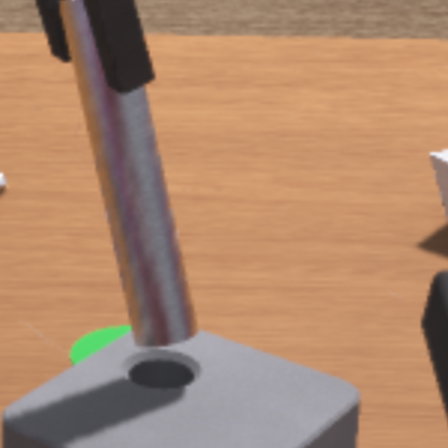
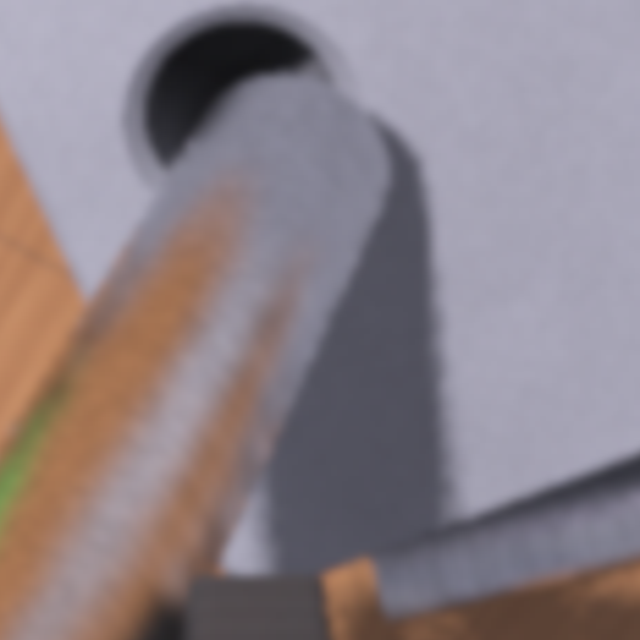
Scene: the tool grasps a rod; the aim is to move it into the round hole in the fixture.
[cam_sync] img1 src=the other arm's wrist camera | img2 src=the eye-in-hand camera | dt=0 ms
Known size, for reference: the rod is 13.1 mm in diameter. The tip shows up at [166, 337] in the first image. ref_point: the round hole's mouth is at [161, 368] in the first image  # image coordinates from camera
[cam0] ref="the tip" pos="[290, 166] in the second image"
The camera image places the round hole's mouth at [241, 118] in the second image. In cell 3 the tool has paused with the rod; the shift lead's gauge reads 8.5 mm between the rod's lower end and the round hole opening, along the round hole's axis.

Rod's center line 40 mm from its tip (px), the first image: [124, 143]
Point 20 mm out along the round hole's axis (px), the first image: [163, 279]
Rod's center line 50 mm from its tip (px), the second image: [76, 563]
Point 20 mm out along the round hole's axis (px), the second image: [267, 220]
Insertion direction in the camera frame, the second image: [0.00, -0.39, 0.92]
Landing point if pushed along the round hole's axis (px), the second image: [278, 125]
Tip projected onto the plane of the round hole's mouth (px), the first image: [165, 374]
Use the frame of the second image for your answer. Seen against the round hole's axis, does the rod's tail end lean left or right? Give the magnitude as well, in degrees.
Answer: Left, 18°
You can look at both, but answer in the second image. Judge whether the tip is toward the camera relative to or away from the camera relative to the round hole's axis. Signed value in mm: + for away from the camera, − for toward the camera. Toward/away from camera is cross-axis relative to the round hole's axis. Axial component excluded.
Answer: 1.2
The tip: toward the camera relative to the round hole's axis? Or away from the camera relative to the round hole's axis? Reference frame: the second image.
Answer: Away
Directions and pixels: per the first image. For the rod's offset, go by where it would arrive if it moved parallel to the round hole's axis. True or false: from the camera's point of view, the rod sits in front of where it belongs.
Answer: True
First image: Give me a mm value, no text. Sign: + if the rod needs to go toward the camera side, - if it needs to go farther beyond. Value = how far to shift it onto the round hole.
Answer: -2.4
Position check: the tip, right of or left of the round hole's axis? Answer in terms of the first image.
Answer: Right
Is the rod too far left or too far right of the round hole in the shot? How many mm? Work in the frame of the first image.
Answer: Right, 0.9 mm
